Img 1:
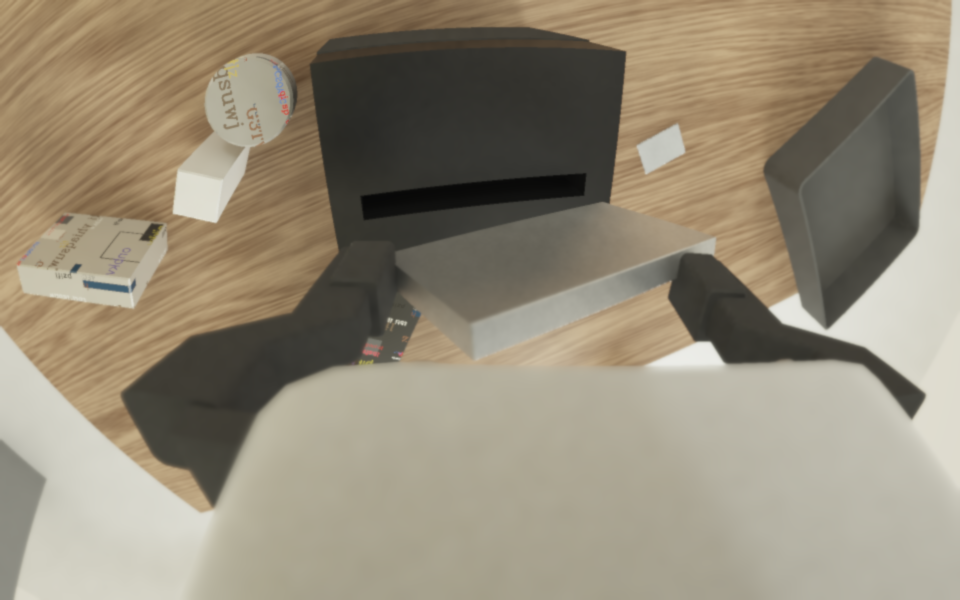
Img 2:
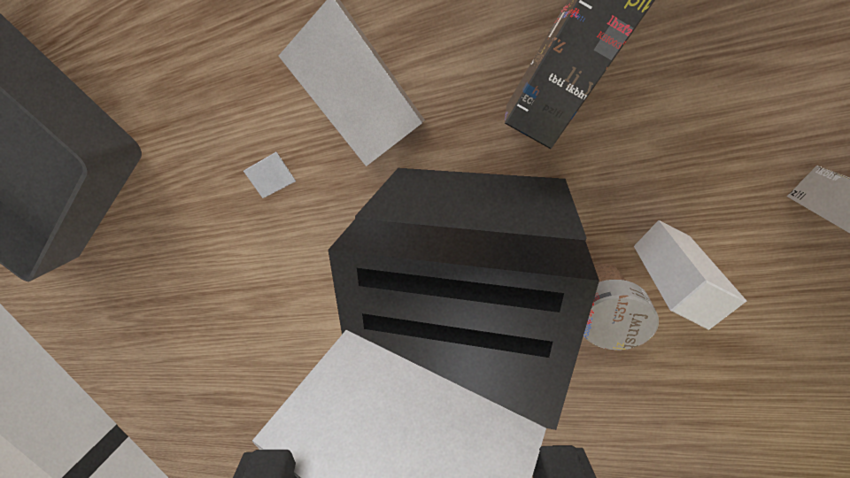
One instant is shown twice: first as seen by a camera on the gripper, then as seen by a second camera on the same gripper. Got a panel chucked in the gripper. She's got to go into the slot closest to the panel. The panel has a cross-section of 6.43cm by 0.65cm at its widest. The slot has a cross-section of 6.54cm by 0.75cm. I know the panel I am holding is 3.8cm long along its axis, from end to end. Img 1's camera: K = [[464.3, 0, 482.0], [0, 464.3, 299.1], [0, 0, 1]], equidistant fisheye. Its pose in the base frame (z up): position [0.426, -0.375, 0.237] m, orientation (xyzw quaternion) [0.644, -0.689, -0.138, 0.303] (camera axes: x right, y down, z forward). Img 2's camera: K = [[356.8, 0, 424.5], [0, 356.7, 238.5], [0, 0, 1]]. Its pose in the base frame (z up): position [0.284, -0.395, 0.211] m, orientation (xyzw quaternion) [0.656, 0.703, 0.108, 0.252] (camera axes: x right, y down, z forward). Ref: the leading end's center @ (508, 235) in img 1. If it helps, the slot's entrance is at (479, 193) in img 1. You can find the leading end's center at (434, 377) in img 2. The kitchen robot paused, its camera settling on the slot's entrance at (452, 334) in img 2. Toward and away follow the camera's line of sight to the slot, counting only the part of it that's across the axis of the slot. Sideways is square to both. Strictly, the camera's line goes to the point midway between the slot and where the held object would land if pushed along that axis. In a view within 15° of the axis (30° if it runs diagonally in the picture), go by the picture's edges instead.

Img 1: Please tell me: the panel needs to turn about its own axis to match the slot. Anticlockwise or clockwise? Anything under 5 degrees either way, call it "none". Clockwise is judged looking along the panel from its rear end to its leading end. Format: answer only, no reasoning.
none
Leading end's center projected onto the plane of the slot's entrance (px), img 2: (445, 328)

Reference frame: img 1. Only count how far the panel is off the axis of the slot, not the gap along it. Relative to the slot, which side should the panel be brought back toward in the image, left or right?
Left
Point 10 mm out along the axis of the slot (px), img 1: (488, 208)
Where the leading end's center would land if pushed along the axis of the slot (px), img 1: (487, 201)
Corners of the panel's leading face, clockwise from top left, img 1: (382, 254), (602, 201), (601, 223), (387, 282)
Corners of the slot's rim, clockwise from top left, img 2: (362, 313), (553, 341), (549, 357), (363, 329)
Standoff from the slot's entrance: 20.9 mm
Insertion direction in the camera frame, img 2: [0.21, -0.48, 0.85]

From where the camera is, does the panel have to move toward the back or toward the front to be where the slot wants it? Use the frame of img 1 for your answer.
front

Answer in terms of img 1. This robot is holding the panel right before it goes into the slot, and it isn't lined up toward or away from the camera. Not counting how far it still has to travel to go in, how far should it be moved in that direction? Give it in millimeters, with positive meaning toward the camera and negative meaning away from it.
+3.3 mm
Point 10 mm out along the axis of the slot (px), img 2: (447, 356)
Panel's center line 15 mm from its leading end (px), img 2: (407, 425)

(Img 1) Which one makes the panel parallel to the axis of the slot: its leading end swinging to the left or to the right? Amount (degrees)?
Right, 21 degrees

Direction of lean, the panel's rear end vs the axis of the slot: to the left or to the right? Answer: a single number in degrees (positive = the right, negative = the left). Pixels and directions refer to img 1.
21

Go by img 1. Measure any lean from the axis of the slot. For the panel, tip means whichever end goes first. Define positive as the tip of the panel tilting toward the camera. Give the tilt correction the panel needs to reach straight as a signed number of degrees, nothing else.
2

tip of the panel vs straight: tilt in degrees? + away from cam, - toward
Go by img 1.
+2°
